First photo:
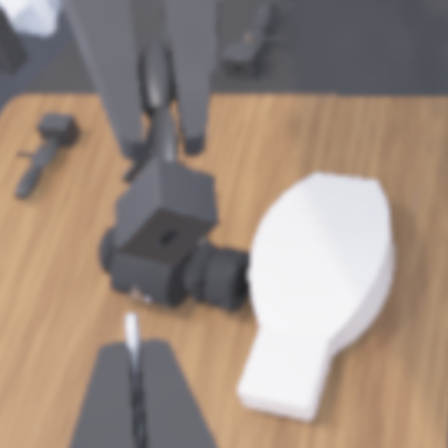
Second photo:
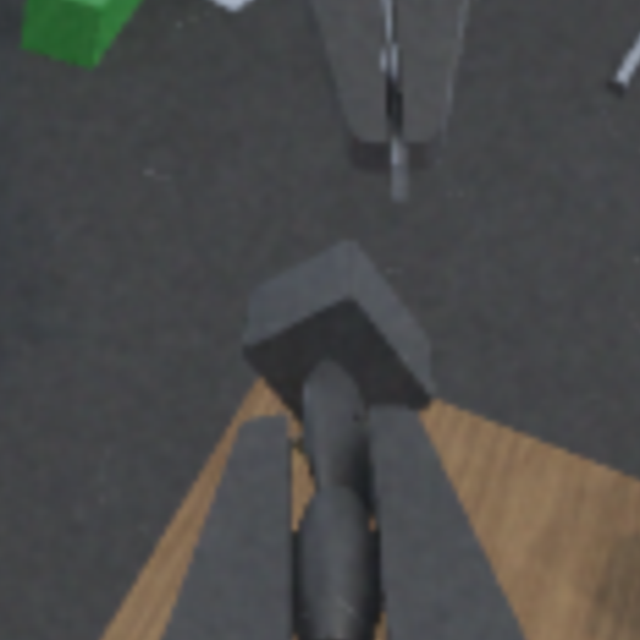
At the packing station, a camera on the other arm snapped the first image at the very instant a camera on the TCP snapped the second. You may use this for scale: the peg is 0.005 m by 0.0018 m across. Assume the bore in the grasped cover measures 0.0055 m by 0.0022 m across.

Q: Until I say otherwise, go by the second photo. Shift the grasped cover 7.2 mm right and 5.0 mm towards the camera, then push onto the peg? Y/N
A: No. Twist the grasped cover 31 degrees clockwise, as seen from its rear end. Then make that move, and guide it straight on.

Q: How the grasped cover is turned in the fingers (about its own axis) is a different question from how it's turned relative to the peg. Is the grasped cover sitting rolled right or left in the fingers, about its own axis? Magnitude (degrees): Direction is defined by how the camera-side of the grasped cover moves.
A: left, 30 degrees

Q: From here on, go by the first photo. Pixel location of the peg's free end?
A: (132, 321)

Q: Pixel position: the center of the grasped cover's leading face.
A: (167, 238)

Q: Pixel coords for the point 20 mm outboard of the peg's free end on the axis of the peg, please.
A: (125, 217)

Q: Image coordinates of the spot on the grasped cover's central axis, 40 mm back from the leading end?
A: (155, 72)

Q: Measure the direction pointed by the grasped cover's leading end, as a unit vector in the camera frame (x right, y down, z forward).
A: [0.10, 0.77, -0.63]

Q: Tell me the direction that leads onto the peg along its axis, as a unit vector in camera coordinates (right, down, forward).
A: [0.12, 0.77, -0.63]

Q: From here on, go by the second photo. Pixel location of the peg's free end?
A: (398, 182)

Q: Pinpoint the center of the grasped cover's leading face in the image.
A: (340, 317)

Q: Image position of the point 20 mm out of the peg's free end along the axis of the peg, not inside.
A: (408, 282)

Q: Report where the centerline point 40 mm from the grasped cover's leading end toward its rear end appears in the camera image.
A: (336, 600)

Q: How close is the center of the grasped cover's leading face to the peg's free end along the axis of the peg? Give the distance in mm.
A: 18.5 mm

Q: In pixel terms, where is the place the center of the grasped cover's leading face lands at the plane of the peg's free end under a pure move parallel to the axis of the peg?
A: (338, 222)

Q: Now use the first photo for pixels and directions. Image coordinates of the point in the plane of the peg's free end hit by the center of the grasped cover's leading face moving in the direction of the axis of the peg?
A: (176, 332)

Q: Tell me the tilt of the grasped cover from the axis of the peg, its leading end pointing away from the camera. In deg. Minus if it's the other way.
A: +1
